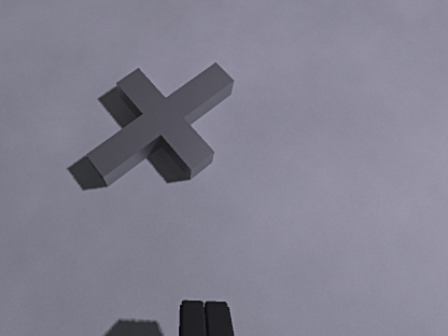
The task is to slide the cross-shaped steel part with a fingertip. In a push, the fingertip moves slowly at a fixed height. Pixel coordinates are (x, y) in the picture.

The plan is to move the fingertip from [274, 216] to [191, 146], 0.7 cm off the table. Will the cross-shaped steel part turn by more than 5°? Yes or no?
No
